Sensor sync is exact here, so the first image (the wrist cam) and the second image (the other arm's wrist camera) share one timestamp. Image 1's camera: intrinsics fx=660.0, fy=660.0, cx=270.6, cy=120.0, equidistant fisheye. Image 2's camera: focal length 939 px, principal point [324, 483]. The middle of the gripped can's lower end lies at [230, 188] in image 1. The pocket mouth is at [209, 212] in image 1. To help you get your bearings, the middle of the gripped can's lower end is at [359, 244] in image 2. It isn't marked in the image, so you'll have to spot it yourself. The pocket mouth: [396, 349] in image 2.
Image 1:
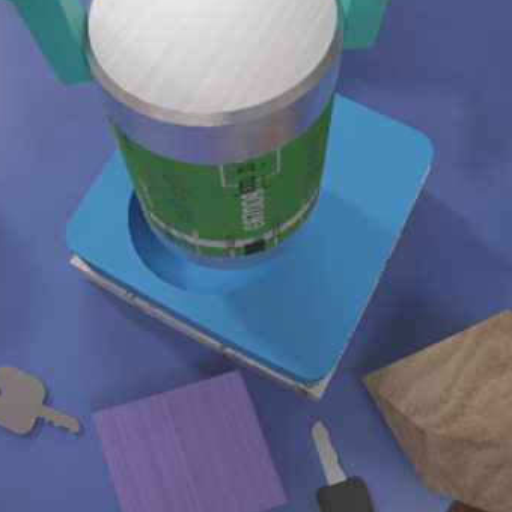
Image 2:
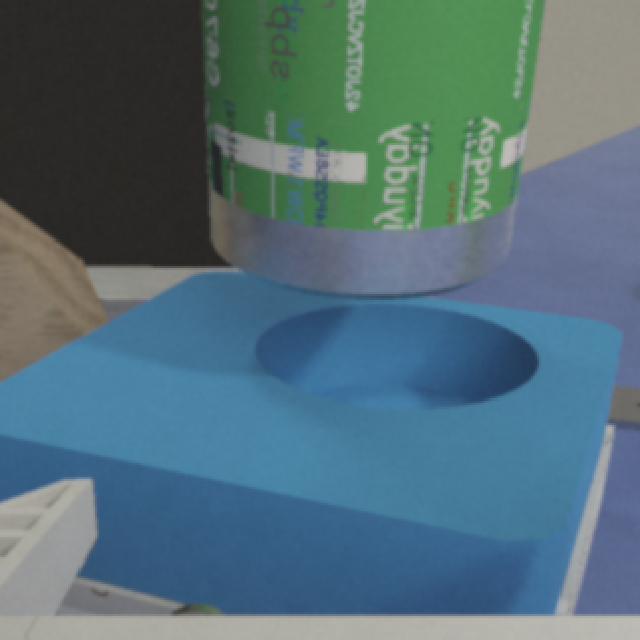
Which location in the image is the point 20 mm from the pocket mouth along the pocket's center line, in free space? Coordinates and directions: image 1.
[204, 194]
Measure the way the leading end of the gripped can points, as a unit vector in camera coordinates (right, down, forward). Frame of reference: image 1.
[0.00, 0.54, 0.84]
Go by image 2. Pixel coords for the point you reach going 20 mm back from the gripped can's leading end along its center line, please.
[364, 147]
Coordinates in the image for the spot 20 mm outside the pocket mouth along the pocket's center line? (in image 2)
[401, 262]
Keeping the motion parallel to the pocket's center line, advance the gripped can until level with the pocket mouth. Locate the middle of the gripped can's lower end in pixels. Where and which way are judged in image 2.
[355, 351]
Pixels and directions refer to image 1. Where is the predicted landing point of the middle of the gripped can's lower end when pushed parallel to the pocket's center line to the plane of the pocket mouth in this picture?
[233, 211]
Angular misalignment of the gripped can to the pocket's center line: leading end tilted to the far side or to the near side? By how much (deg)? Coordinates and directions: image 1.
4.9 degrees to the near side
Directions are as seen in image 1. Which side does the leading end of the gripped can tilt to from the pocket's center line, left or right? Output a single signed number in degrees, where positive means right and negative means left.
-1.1
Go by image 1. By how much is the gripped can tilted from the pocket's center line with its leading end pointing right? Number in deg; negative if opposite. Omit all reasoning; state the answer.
-1.1
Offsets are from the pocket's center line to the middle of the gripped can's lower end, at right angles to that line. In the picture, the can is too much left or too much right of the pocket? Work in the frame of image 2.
Too much left
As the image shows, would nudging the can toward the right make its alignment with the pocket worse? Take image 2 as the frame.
No
